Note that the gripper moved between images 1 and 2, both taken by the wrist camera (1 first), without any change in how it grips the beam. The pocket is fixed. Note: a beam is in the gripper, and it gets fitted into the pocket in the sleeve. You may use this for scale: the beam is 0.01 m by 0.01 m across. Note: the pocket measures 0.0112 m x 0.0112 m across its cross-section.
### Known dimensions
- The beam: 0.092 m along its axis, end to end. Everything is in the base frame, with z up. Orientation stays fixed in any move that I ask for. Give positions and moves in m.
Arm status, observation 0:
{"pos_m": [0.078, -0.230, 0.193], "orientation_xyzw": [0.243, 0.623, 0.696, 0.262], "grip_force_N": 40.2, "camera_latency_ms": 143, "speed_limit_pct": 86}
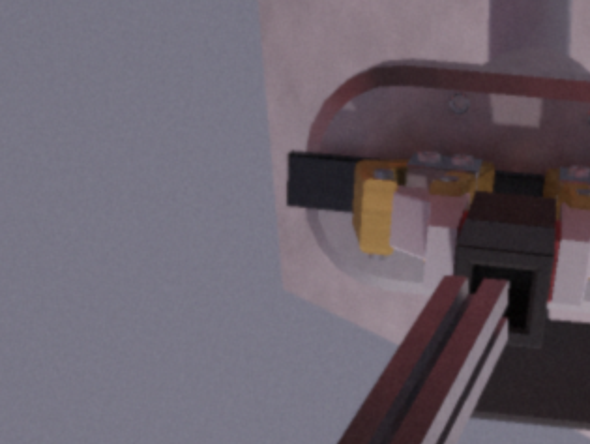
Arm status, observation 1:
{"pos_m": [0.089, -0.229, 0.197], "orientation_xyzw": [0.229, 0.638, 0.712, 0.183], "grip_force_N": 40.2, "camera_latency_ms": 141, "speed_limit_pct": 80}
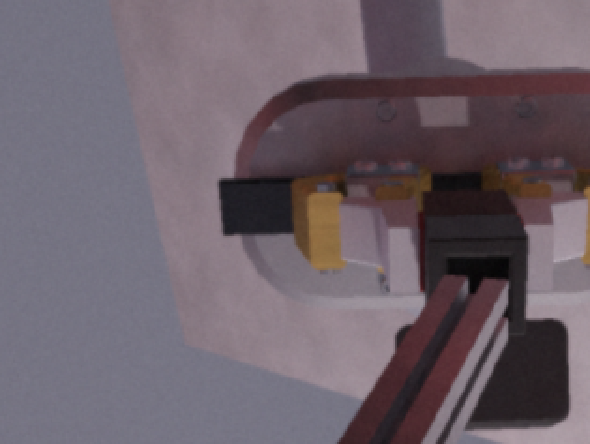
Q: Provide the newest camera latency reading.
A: 141 ms
